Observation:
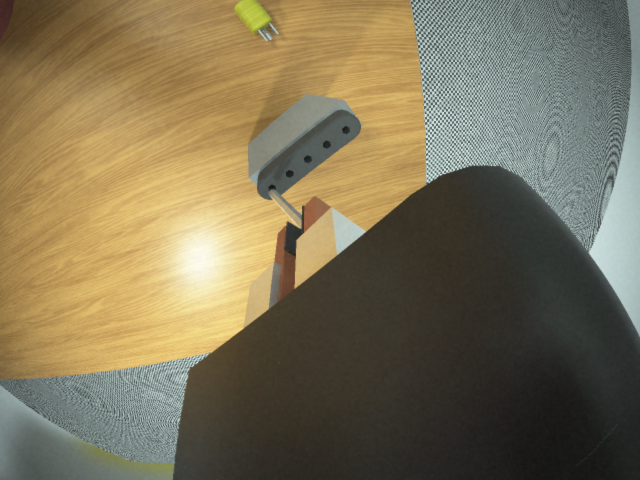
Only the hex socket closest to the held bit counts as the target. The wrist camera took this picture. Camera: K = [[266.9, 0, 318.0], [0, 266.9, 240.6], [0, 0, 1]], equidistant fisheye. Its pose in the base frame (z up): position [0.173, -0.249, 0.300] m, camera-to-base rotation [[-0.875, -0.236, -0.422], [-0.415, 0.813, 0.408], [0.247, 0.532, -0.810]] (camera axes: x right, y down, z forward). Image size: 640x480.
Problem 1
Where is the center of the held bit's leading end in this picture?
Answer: [272, 192]

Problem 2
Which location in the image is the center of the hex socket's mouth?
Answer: [272, 188]

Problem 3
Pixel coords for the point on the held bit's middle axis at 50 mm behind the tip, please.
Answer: [298, 219]

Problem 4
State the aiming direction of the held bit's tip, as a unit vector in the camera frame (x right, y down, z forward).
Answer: [-0.40, -0.41, 0.82]

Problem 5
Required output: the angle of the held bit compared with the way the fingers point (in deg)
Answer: 27 degrees

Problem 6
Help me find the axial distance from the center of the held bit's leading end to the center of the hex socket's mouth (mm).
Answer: 7 mm

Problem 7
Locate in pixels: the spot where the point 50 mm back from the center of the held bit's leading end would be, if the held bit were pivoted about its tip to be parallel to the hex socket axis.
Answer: [274, 239]

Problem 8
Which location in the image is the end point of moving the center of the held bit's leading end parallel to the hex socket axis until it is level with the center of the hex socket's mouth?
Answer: [272, 188]

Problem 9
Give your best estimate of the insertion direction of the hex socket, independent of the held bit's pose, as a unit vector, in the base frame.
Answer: [-0.05, -0.10, -0.99]

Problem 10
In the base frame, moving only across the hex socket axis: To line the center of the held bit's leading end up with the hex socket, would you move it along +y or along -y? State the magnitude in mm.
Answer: 0 mm

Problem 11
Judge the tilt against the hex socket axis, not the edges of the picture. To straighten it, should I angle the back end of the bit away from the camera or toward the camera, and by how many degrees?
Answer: Away from the camera, 11 degrees

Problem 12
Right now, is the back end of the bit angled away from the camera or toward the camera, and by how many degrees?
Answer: Toward the camera, 11 degrees

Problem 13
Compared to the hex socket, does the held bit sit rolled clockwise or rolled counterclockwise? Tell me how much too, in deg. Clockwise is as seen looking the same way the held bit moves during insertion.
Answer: Unclear from this view: somewhere between 2 degrees counterclockwise and 35 degrees counterclockwise. I'd look again from closer, or from another side.

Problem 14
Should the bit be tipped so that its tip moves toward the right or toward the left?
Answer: Its tip should move toward the right.

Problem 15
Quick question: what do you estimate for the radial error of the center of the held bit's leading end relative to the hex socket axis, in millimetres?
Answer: 0 mm
